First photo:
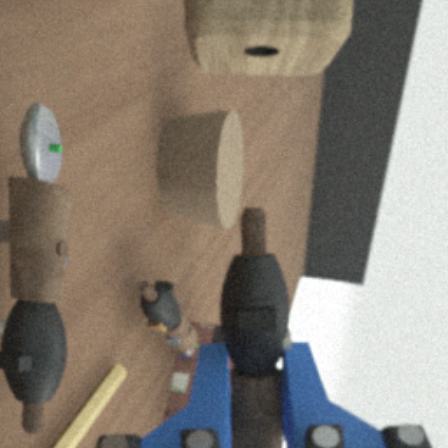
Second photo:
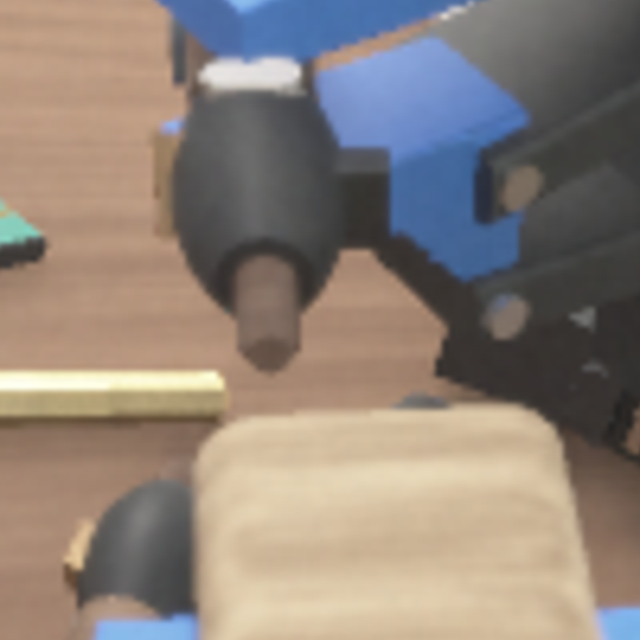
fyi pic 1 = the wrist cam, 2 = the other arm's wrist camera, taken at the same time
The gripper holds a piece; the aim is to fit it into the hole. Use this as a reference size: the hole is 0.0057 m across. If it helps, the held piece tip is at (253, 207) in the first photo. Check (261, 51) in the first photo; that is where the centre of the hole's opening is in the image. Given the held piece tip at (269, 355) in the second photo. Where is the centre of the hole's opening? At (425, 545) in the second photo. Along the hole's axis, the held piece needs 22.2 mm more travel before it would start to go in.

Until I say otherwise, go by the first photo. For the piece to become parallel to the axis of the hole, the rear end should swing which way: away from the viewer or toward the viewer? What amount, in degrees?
Toward, 1°

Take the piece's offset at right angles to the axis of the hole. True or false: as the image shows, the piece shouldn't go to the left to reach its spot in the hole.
True

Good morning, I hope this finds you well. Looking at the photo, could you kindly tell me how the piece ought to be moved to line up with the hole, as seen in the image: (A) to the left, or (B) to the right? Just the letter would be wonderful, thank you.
B

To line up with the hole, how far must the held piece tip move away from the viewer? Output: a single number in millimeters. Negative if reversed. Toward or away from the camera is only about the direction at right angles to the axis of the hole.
-9.8

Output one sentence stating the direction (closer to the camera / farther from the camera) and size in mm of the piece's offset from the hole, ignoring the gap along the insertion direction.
The piece is 9.8 mm farther from the camera.

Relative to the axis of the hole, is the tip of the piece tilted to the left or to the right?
Left

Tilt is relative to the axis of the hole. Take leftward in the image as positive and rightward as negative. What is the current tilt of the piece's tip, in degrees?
2°
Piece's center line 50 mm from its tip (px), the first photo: (256, 435)
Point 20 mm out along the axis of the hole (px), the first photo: (258, 194)
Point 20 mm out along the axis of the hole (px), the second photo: (401, 363)
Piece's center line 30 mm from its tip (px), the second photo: (255, 131)
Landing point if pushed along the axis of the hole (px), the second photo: (280, 556)
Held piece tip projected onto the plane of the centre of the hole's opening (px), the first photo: (255, 69)
